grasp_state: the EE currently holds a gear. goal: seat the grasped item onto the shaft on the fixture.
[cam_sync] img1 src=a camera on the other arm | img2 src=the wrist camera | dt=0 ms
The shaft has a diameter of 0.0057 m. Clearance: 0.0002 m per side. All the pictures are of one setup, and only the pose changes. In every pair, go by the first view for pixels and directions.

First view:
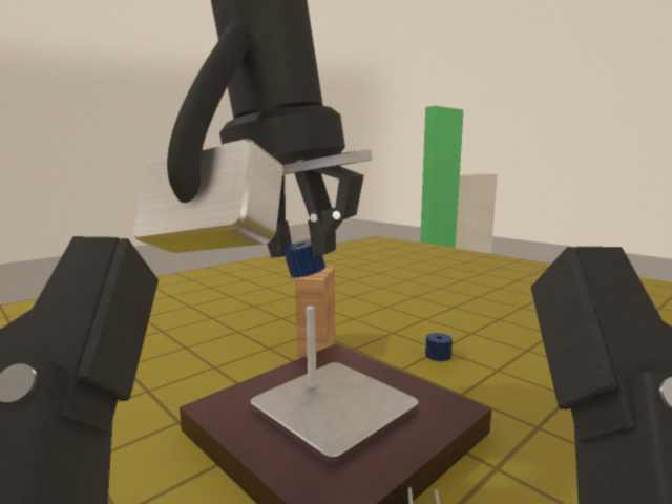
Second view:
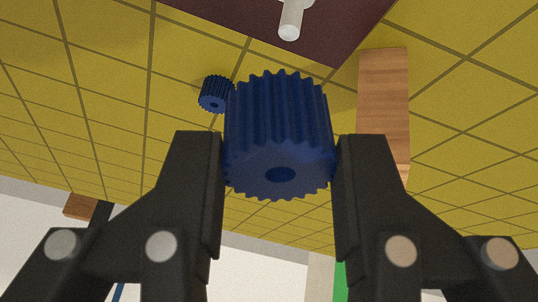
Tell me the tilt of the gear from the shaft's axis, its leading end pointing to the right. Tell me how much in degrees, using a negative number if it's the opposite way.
14
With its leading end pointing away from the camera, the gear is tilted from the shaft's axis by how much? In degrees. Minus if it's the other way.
2
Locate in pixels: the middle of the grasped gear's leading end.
[308, 271]
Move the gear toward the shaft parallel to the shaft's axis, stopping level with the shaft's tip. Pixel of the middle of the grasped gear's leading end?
[309, 307]
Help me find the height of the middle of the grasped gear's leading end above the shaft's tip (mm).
24.2

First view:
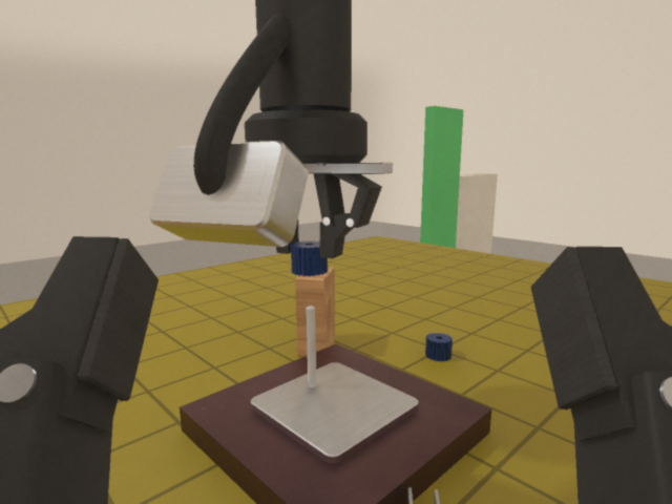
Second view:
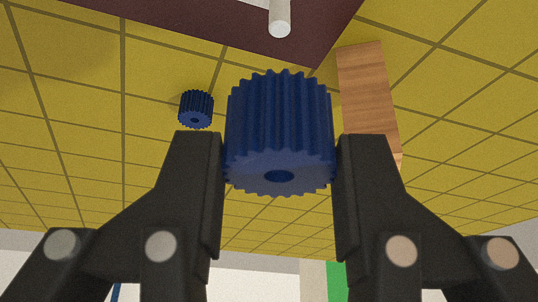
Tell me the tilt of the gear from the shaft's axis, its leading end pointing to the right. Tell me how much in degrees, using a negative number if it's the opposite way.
0
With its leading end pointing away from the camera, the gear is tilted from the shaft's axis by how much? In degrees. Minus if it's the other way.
0
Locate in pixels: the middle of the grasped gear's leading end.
[309, 271]
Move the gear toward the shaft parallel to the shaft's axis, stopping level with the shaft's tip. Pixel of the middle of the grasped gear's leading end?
[310, 307]
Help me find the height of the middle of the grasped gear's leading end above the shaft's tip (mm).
23.6

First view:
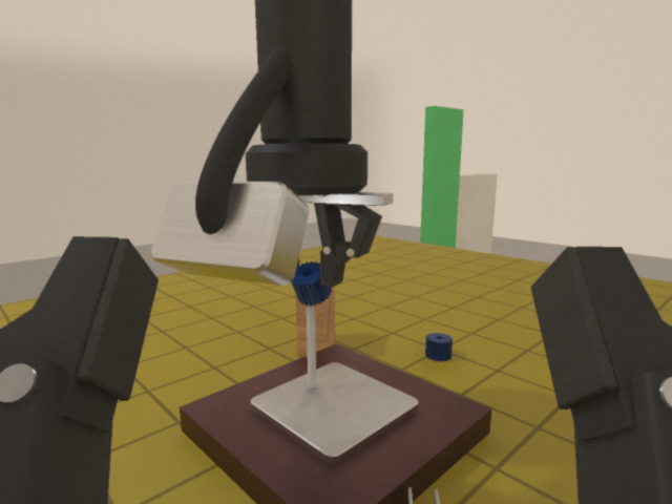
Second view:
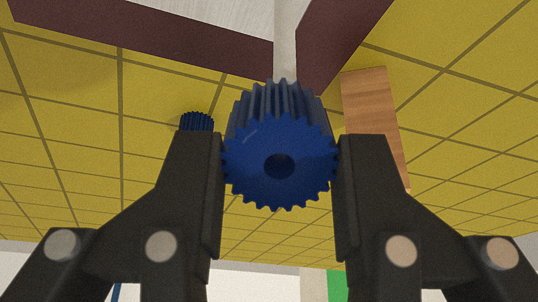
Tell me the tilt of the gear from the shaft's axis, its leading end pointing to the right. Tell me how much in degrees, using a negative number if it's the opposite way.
14
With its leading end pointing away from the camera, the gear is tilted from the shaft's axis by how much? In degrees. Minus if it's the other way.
26
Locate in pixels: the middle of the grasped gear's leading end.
[314, 293]
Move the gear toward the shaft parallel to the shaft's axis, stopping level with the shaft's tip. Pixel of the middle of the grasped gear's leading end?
[315, 306]
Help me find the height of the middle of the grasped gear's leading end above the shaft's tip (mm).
8.6

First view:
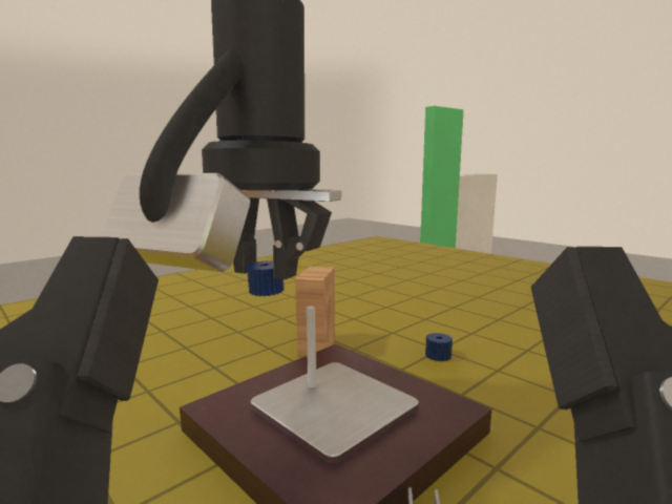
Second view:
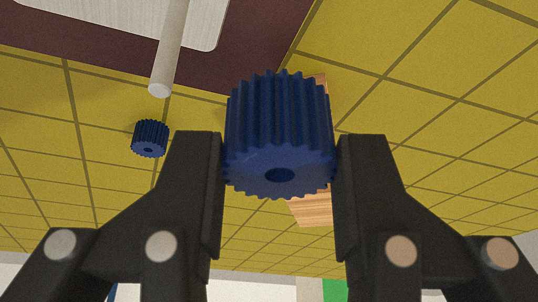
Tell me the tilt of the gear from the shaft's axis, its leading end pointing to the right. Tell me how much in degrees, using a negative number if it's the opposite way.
2
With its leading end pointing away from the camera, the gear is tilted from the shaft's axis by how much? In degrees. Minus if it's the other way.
2
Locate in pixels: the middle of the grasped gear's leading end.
[266, 290]
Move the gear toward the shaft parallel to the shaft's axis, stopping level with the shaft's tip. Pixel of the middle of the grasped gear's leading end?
[267, 303]
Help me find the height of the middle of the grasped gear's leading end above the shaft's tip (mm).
8.6
